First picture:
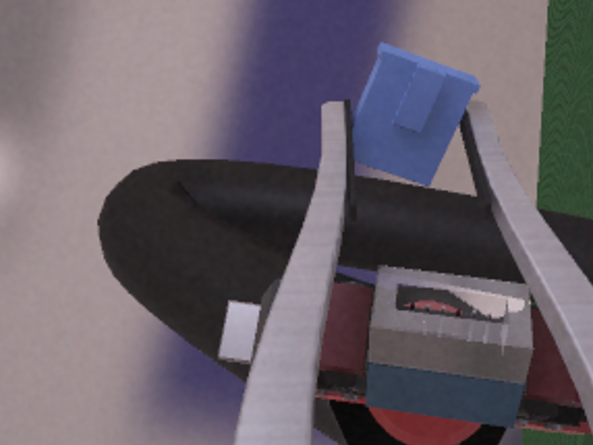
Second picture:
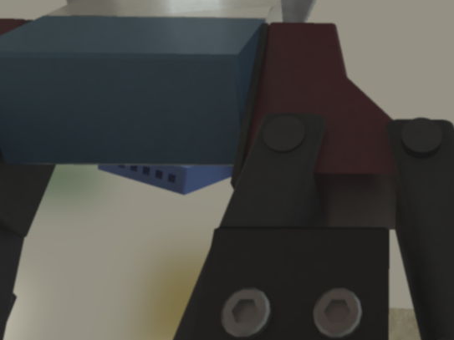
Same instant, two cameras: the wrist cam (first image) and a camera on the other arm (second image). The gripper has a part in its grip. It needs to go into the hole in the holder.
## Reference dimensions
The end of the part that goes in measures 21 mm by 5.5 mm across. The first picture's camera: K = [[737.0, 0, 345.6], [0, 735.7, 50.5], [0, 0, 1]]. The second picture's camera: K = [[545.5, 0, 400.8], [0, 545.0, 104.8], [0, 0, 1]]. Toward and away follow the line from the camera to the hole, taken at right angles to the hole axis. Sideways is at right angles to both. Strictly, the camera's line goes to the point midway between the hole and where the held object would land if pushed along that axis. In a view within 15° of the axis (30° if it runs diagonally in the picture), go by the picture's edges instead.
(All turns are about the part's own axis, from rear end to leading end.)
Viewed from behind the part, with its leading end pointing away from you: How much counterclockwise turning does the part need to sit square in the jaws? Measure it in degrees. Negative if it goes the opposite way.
+1.0
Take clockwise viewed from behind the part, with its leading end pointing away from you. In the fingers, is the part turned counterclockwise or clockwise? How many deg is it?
Clockwise, 1.0°
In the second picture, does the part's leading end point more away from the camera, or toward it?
Toward
